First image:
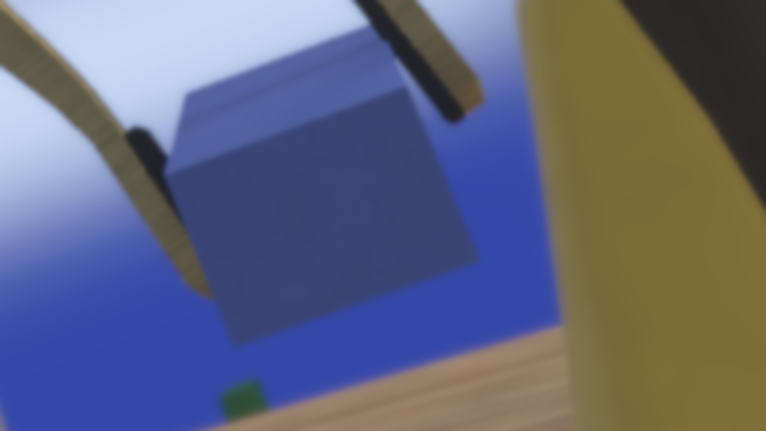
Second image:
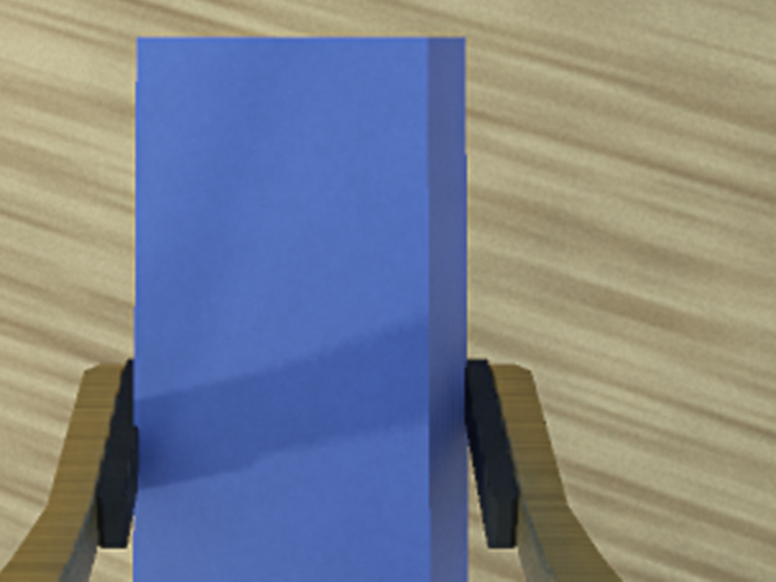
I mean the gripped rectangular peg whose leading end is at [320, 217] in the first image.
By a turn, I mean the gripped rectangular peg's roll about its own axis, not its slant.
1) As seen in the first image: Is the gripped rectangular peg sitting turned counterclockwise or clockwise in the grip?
Clockwise
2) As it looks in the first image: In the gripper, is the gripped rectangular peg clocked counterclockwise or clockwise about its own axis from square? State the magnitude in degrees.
Clockwise, 16 degrees
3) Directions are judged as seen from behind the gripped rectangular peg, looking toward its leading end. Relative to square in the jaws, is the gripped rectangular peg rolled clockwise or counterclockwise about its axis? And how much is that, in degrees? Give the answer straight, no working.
Counterclockwise, 16 degrees
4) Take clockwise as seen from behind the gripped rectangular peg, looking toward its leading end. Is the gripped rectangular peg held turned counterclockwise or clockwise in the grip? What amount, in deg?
Counterclockwise, 16 degrees
